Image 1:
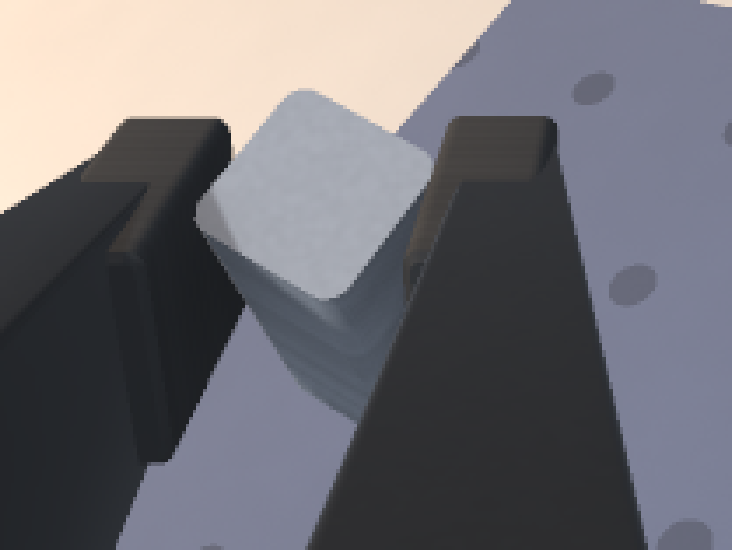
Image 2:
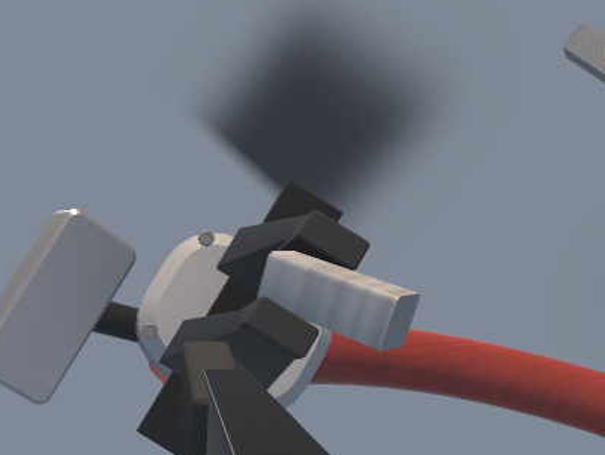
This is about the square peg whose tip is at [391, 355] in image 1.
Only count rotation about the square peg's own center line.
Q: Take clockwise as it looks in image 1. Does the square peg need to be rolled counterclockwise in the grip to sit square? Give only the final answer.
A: yes
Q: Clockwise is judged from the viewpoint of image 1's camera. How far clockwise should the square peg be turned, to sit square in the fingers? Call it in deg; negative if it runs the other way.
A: -30.8
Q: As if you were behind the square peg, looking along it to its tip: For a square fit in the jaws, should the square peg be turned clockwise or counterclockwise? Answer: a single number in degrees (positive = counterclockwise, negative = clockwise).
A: 30.8
